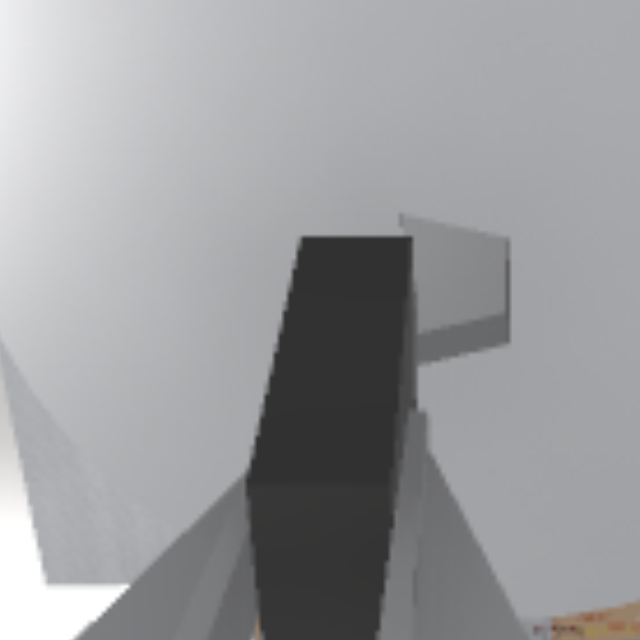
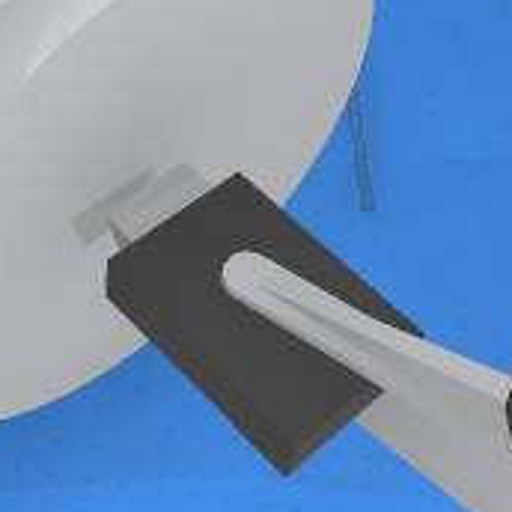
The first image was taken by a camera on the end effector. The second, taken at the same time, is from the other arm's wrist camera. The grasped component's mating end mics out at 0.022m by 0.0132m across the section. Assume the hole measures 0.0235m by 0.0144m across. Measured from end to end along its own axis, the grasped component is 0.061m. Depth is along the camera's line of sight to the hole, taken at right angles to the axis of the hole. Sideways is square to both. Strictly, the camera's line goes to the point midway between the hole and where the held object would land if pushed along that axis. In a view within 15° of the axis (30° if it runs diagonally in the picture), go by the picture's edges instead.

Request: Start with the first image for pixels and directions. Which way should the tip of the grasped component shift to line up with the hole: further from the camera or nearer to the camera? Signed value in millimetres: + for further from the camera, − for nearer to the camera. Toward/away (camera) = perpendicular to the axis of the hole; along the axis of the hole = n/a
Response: -0.6

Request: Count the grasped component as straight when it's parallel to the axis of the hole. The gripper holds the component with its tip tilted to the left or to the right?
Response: The tip is tilted to the right.

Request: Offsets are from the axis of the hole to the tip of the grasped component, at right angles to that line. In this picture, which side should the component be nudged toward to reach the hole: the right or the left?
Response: It should be nudged toward the right.

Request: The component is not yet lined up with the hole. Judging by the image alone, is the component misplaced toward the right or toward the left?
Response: Toward the left

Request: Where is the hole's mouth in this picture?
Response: [457, 293]

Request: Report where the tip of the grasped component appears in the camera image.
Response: [367, 329]

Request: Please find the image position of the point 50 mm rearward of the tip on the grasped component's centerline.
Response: [337, 566]

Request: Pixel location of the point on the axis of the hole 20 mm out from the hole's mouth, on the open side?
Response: [460, 367]

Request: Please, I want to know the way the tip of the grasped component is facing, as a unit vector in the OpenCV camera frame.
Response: [0.00, -0.56, 0.83]

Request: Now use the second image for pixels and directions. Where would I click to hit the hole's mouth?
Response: [112, 211]

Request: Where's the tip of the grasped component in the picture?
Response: [143, 205]

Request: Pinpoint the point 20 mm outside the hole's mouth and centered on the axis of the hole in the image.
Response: [173, 270]

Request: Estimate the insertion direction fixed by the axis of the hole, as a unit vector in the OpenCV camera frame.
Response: [-0.68, -0.65, 0.35]

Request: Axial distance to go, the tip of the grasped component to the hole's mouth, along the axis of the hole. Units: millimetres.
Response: 9.3 mm

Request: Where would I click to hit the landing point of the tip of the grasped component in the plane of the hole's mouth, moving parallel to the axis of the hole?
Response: [114, 177]

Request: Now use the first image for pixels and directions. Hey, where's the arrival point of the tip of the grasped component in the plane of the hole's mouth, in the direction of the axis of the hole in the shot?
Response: [369, 295]

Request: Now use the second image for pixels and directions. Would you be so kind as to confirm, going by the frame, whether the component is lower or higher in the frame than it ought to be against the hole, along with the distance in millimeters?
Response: Higher, 5.3 mm
